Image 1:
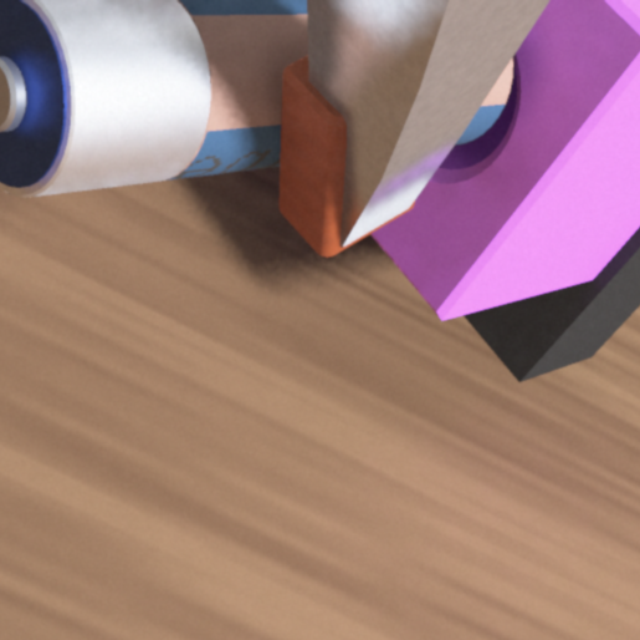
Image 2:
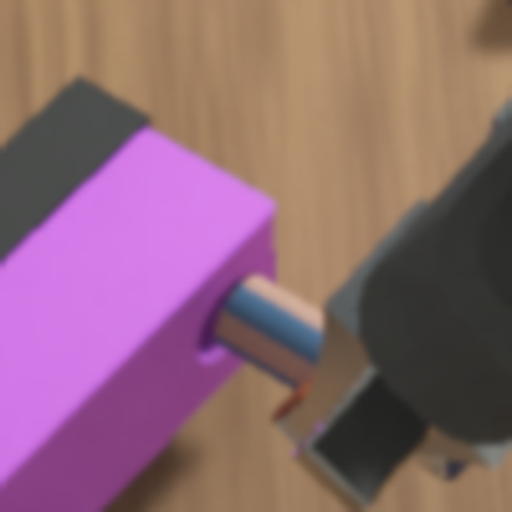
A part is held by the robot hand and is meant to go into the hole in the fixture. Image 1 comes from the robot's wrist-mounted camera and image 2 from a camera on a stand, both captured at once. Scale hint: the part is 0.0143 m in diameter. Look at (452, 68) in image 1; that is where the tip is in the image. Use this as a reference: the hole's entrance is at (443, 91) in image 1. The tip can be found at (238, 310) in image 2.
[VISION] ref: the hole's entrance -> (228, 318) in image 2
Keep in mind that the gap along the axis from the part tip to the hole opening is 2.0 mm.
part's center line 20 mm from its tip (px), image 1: (307, 76)
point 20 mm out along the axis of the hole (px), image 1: (302, 101)
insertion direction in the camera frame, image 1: [0.71, -0.19, 0.67]
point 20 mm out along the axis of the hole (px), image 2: (317, 372)
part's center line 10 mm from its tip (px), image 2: (283, 337)
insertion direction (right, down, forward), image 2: [-0.81, -0.47, 0.35]
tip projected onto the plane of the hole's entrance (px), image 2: (229, 305)
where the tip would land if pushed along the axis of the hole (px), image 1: (465, 67)
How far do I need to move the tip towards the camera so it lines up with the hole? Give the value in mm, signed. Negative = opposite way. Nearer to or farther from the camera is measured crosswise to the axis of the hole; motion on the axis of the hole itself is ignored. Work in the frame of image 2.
-2.6
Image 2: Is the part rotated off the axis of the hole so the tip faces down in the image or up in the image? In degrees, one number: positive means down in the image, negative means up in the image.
0.0
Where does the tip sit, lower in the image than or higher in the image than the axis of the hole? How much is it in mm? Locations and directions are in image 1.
2.1 mm higher
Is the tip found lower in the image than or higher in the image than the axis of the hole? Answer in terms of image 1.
higher
